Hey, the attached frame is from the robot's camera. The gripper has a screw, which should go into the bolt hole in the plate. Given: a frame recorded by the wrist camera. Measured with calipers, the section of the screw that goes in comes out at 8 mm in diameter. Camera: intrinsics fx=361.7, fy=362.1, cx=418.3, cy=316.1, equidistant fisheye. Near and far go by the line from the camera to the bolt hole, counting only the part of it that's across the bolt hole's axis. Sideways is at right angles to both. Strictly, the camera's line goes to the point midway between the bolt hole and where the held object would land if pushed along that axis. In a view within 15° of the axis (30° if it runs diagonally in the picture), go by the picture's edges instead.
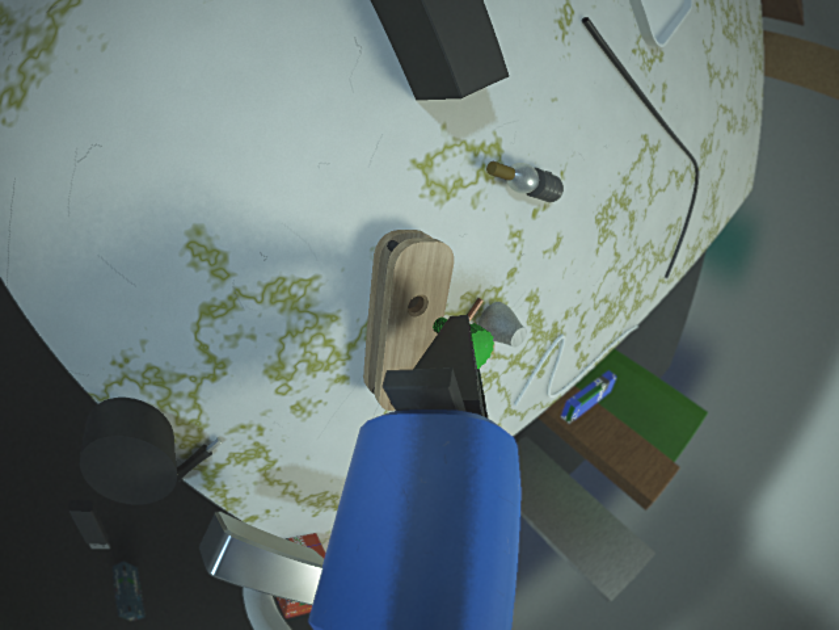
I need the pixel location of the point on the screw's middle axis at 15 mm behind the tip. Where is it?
(459, 339)
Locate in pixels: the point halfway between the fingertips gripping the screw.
(464, 336)
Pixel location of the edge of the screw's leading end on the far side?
(444, 328)
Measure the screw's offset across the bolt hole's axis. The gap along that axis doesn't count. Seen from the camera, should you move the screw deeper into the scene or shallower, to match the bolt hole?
Shallower
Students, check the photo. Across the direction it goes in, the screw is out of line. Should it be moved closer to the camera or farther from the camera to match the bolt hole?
Closer
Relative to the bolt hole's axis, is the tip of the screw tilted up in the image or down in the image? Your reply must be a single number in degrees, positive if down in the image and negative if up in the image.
+1.9
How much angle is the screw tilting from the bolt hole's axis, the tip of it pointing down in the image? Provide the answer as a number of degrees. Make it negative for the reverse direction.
+1.9
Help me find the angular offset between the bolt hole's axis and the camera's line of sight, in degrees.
42.6 deg
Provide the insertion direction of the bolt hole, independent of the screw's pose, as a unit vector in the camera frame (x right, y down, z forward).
[-0.52, -0.45, 0.72]
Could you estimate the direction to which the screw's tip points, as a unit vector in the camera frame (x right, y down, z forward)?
[-0.50, -0.39, 0.77]
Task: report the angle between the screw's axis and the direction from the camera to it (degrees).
43.0 deg
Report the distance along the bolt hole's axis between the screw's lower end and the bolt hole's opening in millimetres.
10.6 mm
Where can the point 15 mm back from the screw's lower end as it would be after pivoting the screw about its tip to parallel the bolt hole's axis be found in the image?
(459, 341)
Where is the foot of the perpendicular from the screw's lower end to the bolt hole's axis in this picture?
(430, 316)
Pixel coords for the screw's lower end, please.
(439, 324)
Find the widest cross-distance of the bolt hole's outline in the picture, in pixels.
19 px
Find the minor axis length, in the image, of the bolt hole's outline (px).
14 px
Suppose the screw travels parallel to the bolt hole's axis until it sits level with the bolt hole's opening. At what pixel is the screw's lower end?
(427, 314)
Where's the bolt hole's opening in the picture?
(418, 305)
